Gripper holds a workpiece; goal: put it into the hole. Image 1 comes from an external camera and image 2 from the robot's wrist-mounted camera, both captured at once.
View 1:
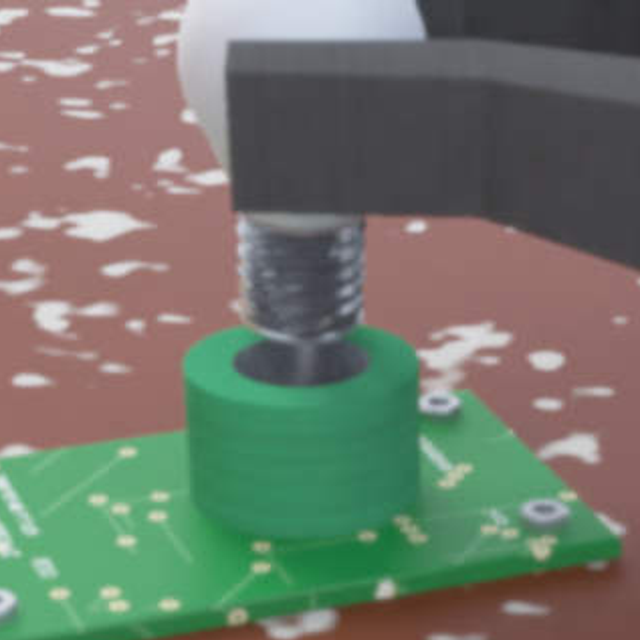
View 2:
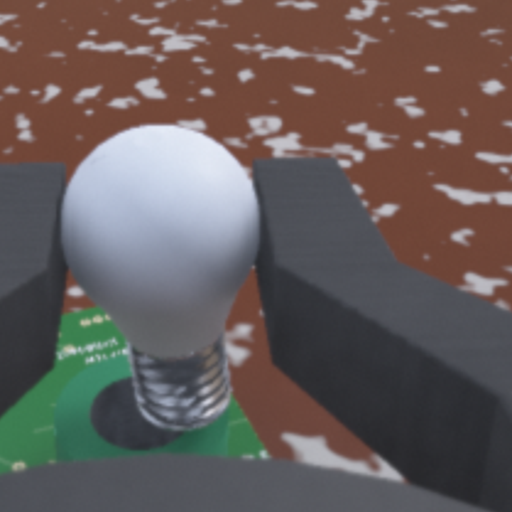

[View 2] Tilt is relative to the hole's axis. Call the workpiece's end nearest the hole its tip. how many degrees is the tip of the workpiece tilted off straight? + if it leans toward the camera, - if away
-2°
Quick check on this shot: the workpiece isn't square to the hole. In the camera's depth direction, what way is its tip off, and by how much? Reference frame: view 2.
Away from the camera, 2°
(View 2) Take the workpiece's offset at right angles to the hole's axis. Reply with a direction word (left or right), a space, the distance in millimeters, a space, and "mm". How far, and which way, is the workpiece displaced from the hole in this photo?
right 5.4 mm
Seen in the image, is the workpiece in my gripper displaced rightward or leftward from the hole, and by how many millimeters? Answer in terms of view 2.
Rightward, 5.4 mm
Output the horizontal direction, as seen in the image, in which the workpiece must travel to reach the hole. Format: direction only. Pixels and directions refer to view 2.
left
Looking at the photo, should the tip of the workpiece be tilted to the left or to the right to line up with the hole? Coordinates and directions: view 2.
To the left.
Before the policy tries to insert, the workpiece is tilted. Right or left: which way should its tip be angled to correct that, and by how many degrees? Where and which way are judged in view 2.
Left, 6 degrees
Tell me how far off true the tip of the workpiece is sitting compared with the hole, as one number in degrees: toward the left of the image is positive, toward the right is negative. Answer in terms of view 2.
-6°
